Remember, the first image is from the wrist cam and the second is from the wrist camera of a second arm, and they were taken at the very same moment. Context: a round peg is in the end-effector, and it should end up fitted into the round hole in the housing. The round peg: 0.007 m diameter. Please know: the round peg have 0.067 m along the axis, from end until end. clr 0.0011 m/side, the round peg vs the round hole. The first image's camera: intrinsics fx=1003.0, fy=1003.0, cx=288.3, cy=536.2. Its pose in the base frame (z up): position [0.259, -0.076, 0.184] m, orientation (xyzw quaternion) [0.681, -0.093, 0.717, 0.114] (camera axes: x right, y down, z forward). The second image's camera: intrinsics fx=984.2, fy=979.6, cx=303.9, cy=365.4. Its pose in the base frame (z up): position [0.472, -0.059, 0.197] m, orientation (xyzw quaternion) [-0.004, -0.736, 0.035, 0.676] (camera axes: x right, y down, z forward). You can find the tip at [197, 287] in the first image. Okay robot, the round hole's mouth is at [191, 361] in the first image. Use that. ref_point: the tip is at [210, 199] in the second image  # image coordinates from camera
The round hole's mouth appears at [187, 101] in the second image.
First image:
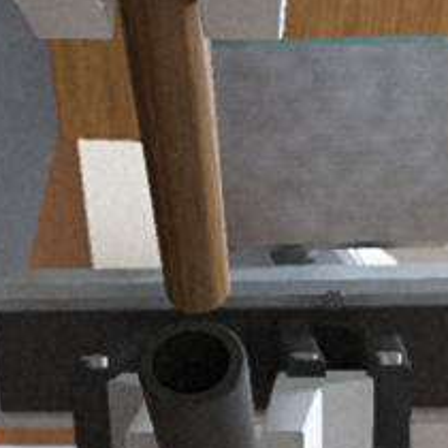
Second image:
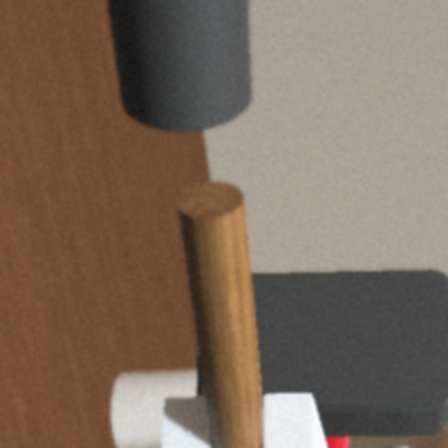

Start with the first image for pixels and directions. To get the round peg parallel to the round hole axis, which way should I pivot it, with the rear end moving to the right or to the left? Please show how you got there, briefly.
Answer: Tip at [197, 287]
30 mm back along its center line: [166, 35]
If it were straight, that would be at [153, 37]
The difference has a component of 13.1 px to the right
At about 12.17 px/mm, that's 13.1 / 12.17 = 1.1 mm
Its rear end leans asin(1.1 / 30) = 2° that way, so its tip points to the left
Answer: left

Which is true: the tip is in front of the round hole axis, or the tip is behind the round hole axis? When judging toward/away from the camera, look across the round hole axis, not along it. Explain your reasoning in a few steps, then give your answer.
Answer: The first image: tip at [197, 287], round hole at [191, 361]
The second image: tip at [210, 199], round hole at [187, 101]
Let g be the gap along the axis, d the offset away from the first image's camera, and s the offset to the right in the first image
s ≈ 2.2 mm
In the first image it looks 7.6 mm out along the axis: 0.62 g + 0.78 d - 0.01 s = 7.6
In the second image it looks 10.0 mm out along the axis: 0.89 g + 0.44 d + 0.15 s = 10.0
Solving: g = 9.9 mm, d = 1.9 mm
Answer: behind

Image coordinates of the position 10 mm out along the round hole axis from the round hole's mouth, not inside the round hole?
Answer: [179, 304]

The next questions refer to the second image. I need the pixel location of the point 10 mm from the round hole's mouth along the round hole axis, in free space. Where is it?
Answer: [194, 187]

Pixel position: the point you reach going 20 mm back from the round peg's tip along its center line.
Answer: [227, 343]

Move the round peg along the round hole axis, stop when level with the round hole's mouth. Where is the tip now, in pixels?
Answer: [203, 112]

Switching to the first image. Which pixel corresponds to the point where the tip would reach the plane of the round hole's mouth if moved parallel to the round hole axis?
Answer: [207, 346]
